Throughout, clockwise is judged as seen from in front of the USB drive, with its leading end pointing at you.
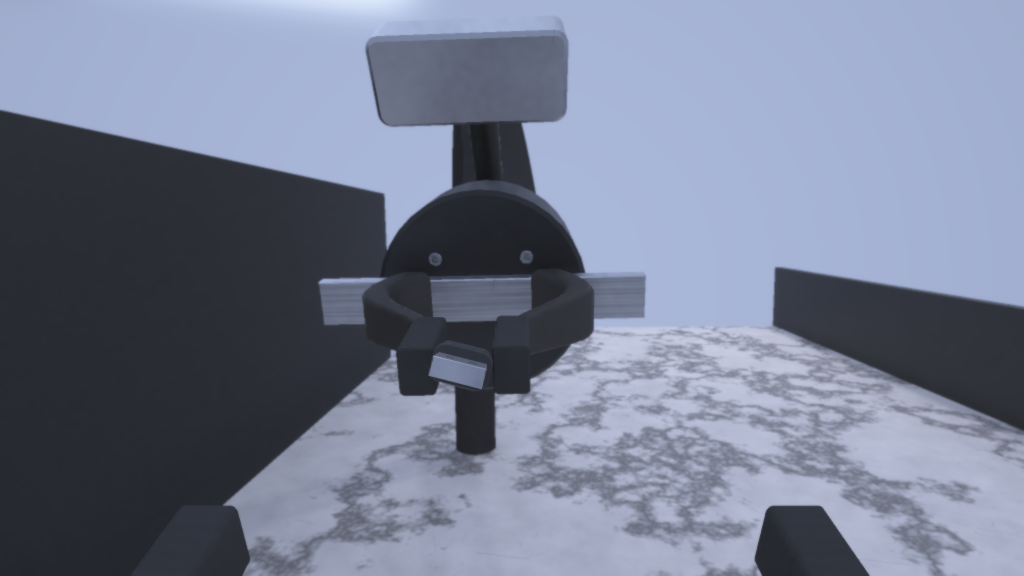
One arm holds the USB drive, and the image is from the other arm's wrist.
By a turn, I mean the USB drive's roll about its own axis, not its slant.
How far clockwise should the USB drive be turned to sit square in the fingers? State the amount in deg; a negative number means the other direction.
-15.5
